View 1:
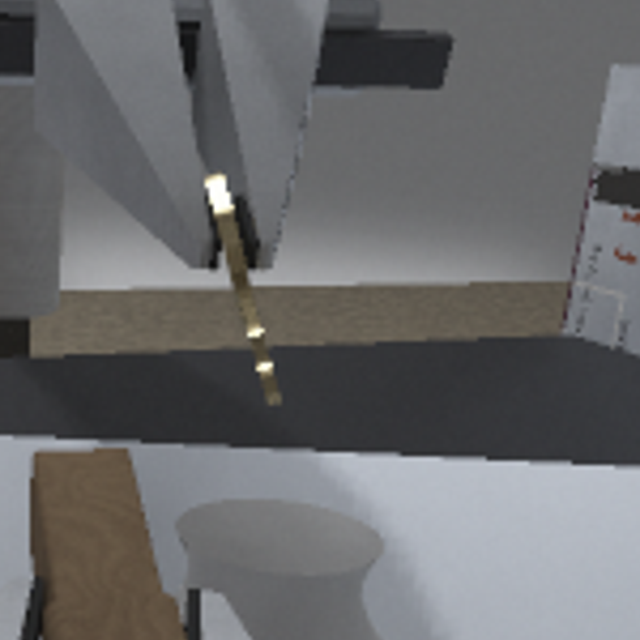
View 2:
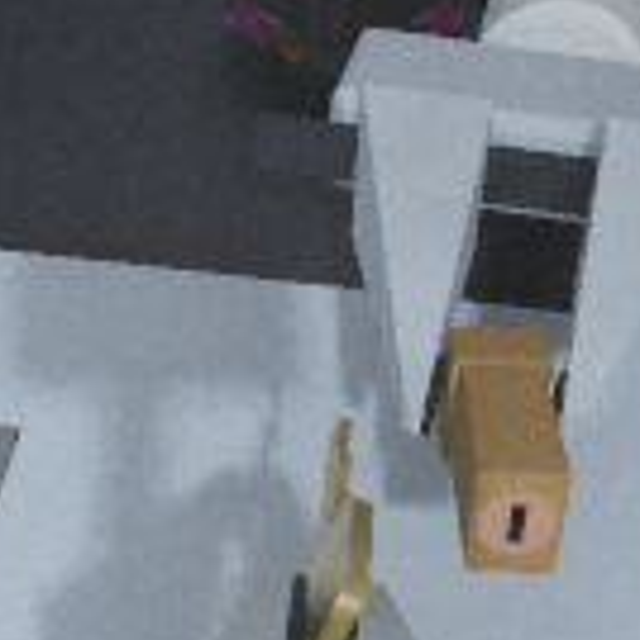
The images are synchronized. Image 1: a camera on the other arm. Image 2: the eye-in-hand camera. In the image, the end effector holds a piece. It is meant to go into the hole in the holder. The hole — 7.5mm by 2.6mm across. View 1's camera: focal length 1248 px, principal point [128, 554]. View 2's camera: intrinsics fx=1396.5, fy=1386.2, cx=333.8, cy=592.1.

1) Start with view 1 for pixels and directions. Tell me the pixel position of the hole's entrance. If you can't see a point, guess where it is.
[78, 499]

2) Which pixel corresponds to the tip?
[273, 398]

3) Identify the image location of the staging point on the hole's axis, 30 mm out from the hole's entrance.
[58, 389]

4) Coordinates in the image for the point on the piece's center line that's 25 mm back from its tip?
[248, 308]

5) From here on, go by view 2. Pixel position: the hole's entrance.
[517, 523]

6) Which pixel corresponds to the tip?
[342, 423]

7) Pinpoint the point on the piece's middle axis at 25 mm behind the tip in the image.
[333, 516]

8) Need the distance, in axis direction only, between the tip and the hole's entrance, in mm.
0.5

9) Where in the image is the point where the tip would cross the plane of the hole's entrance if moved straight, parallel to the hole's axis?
[342, 421]

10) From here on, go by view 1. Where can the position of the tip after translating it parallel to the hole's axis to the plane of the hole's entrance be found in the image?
[274, 400]

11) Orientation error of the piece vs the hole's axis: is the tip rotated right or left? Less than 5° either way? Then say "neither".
neither

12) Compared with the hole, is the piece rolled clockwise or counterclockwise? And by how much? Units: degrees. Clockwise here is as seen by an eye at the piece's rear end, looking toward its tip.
Hard to tell from this view: somewhere between 27° clockwise and 4° counterclockwise. A closer look or another angle would help.

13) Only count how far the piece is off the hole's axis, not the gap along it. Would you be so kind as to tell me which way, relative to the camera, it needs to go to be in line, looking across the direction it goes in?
Away from the camera

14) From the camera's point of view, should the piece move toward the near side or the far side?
Toward the far side.

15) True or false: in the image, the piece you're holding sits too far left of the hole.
False

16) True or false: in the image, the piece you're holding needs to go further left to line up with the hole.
True

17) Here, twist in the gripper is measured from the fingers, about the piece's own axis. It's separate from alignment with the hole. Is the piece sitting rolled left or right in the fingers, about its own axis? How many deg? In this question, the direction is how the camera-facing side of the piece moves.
Unclear from this view: probably between 38° left and 7° left. A closer look or another angle would help.

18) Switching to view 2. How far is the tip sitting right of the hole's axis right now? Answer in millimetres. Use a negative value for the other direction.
-25.2

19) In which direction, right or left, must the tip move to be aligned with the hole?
Right
